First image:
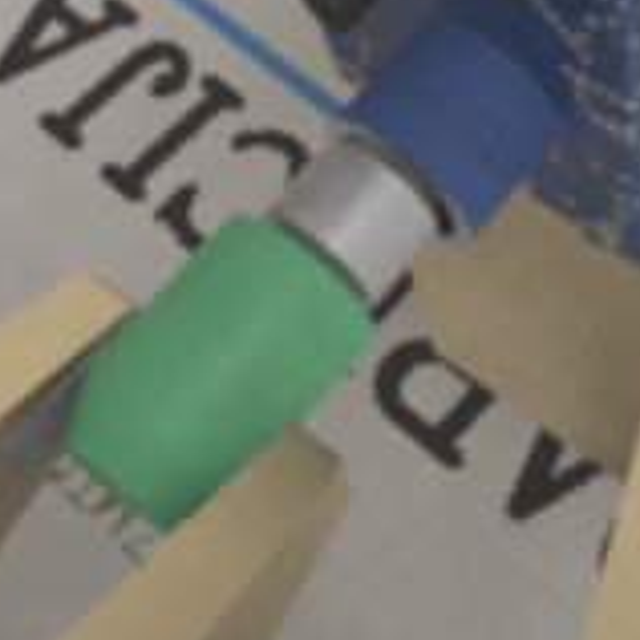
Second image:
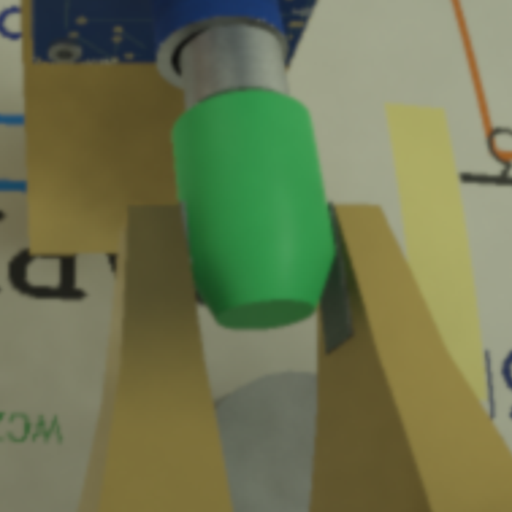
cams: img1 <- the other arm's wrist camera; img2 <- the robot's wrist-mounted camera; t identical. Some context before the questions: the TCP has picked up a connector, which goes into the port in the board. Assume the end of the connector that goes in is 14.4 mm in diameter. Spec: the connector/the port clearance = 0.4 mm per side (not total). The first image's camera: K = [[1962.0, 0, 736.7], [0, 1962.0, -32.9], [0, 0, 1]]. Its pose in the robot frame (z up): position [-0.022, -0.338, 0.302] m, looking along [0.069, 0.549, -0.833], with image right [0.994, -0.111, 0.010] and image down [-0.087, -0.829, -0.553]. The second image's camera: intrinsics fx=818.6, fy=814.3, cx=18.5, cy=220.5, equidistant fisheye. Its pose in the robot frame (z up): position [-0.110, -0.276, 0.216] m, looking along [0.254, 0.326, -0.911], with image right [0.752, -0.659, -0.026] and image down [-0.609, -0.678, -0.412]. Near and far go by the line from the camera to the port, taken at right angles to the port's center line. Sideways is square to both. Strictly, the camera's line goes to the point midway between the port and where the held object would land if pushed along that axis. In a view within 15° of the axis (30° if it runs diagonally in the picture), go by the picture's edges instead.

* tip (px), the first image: (395, 173)
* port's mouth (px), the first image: (398, 185)
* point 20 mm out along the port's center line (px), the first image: (265, 334)
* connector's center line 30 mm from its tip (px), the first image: (187, 405)
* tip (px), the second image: (228, 44)
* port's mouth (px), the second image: (222, 56)
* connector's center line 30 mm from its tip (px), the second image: (257, 240)
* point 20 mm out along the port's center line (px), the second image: (240, 179)
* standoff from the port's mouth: 0.2 mm
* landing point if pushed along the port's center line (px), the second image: (228, 43)
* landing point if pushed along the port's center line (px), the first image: (396, 172)
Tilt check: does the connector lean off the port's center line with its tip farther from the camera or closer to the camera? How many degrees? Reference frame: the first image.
0.0°
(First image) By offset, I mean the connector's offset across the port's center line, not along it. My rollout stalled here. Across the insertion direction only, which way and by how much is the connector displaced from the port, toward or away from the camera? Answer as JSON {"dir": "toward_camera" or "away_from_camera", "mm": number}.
{"dir": "toward_camera", "mm": 3.0}
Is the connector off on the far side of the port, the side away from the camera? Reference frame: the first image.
No
